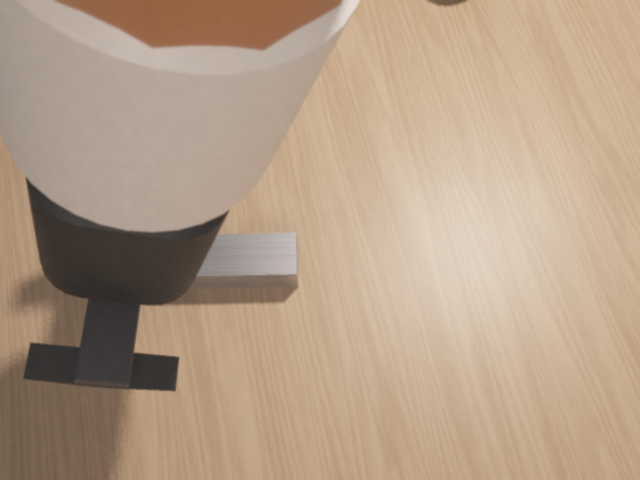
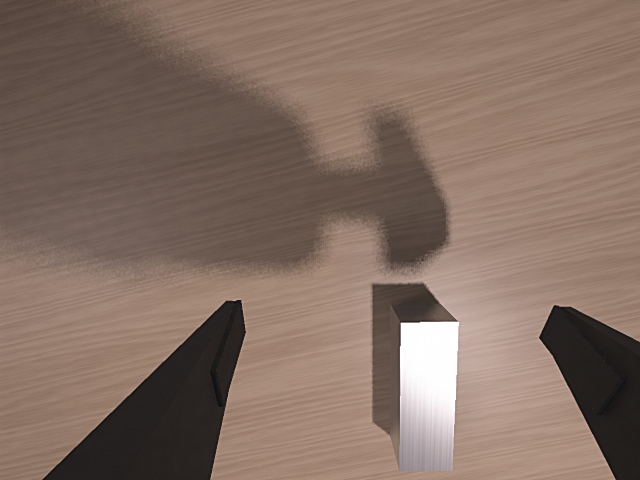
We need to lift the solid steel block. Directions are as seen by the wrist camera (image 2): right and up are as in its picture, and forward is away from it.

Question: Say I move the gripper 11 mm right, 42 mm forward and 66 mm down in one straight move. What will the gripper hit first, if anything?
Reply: Nothing

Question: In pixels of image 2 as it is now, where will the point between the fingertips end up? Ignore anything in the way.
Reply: [396, 456]
